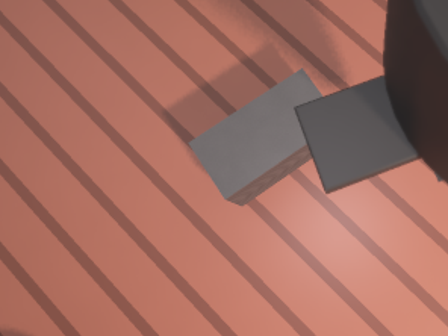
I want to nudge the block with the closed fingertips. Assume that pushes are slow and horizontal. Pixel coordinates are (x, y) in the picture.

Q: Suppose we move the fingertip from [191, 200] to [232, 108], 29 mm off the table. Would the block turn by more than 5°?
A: Yes

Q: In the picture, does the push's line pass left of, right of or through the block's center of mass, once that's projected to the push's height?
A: Left of it

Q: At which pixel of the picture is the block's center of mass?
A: [271, 139]

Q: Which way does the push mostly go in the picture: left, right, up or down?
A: up
